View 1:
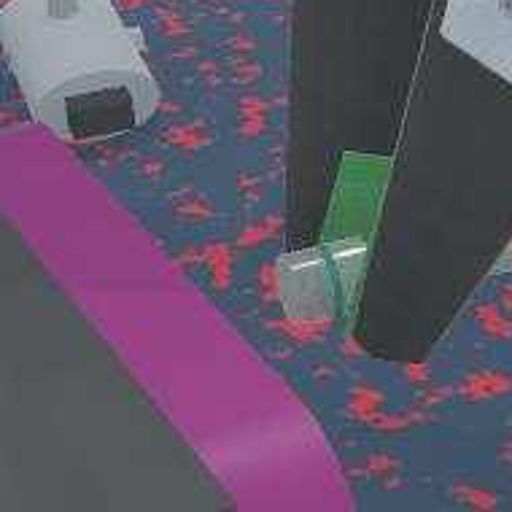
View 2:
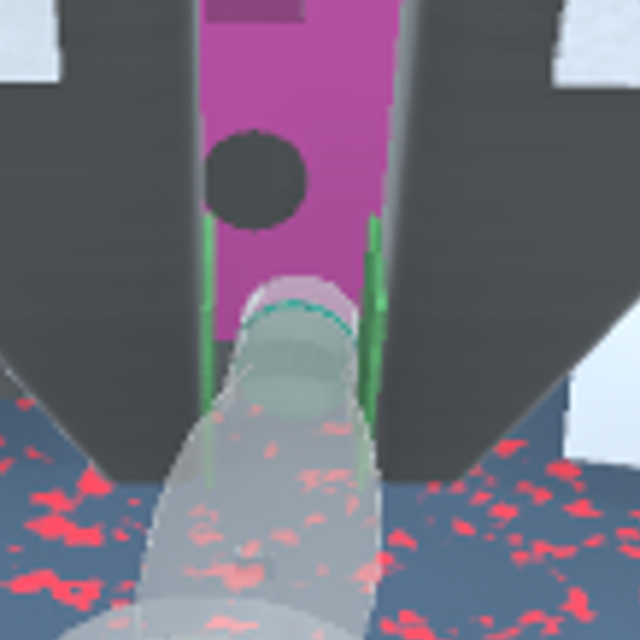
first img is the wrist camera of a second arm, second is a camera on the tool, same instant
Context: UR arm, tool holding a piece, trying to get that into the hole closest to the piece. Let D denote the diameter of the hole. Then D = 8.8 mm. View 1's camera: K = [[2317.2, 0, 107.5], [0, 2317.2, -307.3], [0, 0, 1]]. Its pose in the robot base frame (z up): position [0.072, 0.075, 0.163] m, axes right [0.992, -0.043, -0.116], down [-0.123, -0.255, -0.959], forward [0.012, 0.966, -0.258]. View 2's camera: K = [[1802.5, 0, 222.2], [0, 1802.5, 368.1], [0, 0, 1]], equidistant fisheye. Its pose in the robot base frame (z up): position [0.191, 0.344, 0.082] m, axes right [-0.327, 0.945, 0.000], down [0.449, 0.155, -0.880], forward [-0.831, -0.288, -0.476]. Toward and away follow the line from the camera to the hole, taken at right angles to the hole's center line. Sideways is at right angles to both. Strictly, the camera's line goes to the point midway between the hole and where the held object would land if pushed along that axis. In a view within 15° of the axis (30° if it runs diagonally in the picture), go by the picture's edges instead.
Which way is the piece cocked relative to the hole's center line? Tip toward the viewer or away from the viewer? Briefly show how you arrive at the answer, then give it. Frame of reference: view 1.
Tip at (286, 292)
10 mm back along its center line: (367, 271)
If it were straight, that would be at (363, 267)
The difference has a component of 3.2 px toward the viewer
At about 3.17 px/mm, that's 3.2 / 3.17 = 1.0 mm
Its back end leans asin(1.0 / 10) = 6° that way, so its tip points away from the viewer
So: away
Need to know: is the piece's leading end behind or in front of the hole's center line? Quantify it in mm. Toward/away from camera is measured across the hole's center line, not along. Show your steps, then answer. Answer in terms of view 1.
View 1: tip at (286, 292), hole at (87, 368)
View 2: tip at (301, 326), hole at (253, 181)
Let g be the gap along the axis, d the offset away from view 1's camera, and s the offset downward in view 1
s ≈ -1.4 mm
In view 1 it looks 24.2 mm out along the axis: 0.97 g - 0.25 d = 24.2
In view 2 it looks 2.8 mm across the axis (right is positive): 0.82 d - 0.57 s = 2.8
Solving: g = 25.6 mm, d = 2.4 mm
So: behind, 2.4 mm
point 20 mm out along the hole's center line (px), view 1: (252, 316)
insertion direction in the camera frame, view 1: [-0.92, 0.20, -0.33]
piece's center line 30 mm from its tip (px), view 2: (258, 577)
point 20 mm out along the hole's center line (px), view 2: (258, 289)
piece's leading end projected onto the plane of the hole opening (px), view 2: (289, 182)
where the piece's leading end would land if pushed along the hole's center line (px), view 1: (78, 357)
